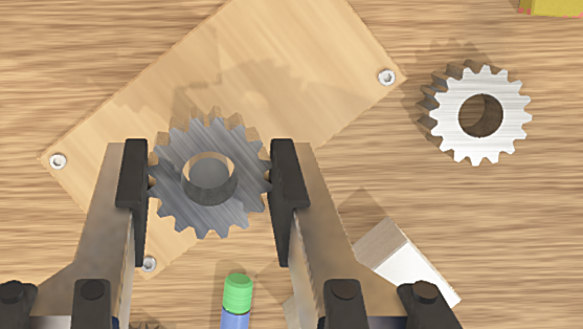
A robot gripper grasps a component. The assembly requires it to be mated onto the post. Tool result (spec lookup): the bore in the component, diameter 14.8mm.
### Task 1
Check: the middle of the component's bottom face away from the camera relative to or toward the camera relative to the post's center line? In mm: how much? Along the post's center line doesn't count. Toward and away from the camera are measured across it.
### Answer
Toward, 4.2 mm
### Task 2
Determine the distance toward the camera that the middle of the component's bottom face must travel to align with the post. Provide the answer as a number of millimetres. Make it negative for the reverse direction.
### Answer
-4.2
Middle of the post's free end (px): [209, 177]
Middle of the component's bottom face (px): [207, 163]
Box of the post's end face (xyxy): [188, 157, 229, 197]
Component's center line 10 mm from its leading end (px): [209, 175]
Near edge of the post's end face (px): [207, 157]
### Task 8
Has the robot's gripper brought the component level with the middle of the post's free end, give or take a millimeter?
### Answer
Yes
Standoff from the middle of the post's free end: 0.3 mm
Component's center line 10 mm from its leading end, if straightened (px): [209, 174]
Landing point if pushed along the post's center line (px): [207, 162]
